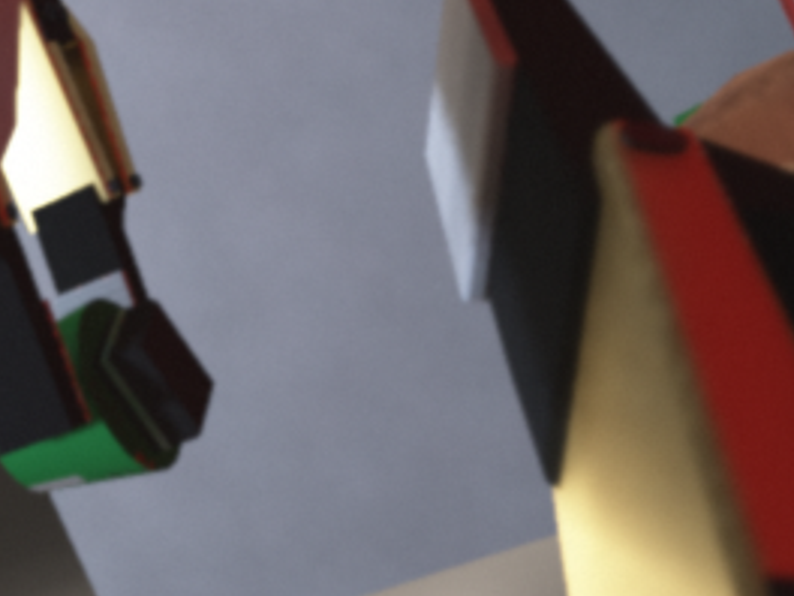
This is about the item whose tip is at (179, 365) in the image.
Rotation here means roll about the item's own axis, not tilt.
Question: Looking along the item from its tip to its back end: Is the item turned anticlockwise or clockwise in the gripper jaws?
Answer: Anticlockwise
